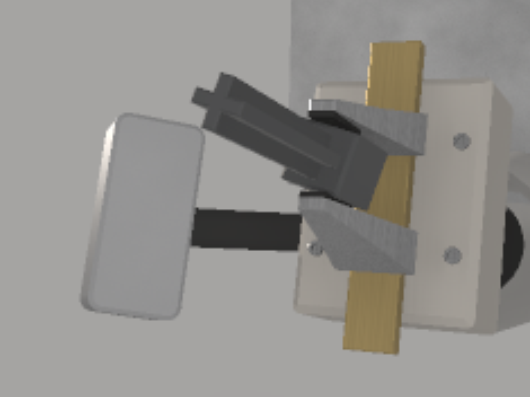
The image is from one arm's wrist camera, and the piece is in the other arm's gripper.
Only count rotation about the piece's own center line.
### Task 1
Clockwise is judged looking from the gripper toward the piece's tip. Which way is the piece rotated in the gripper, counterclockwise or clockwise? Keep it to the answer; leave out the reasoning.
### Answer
counterclockwise
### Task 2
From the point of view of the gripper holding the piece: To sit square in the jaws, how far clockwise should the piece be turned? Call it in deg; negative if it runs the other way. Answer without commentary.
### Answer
+16
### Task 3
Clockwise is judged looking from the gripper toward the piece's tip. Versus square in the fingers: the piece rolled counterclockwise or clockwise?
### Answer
counterclockwise
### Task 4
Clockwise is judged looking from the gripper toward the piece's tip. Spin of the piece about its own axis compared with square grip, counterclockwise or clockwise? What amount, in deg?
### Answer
counterclockwise, 16°
